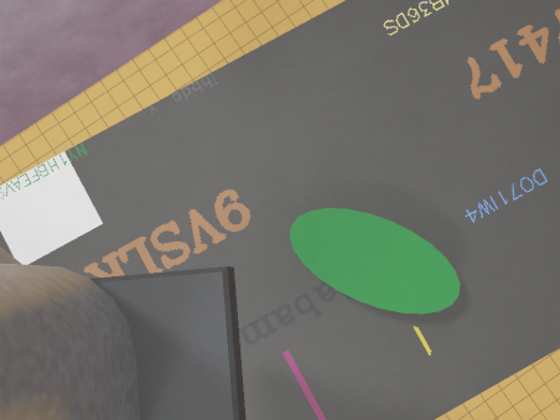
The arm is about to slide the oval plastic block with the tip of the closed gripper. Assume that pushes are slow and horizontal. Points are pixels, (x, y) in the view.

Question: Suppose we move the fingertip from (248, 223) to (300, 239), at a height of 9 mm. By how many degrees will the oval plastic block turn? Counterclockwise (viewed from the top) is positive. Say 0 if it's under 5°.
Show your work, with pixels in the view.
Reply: In the view, it goes mostly right.
The center of mass is at (371, 261).
The push's line passes through the center of mass.
Pushing right, through the center of mass, slides it with almost no turn.
Answer: 0
